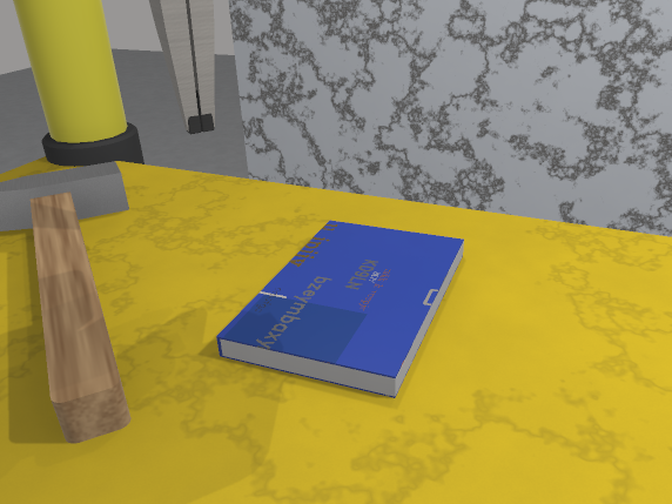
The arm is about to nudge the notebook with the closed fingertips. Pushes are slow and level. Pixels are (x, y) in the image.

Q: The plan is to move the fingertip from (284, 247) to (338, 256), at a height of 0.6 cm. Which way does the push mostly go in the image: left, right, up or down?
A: right

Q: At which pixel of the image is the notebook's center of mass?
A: (355, 291)

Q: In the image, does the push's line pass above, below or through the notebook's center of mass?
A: Above it

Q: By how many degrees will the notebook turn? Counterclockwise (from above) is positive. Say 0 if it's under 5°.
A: -14
